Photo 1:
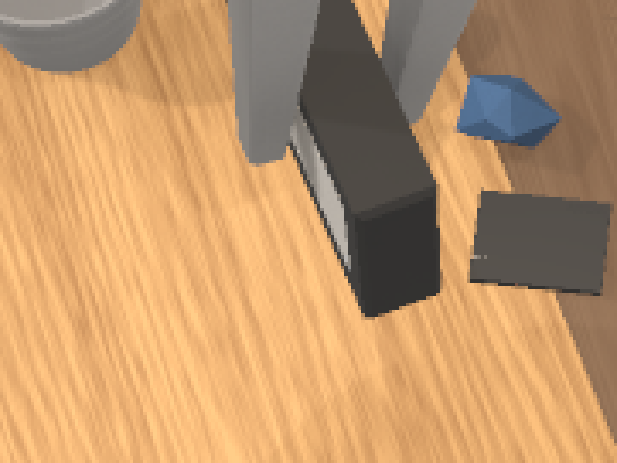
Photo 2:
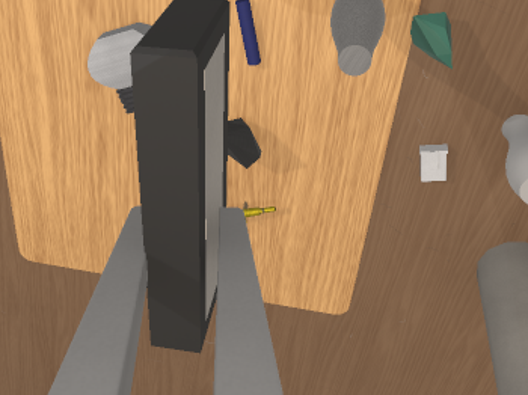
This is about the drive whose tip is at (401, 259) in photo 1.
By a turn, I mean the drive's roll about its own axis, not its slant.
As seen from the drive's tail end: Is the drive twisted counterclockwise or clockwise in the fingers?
Clockwise
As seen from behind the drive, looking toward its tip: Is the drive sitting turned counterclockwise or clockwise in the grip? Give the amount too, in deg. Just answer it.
Clockwise, 10°
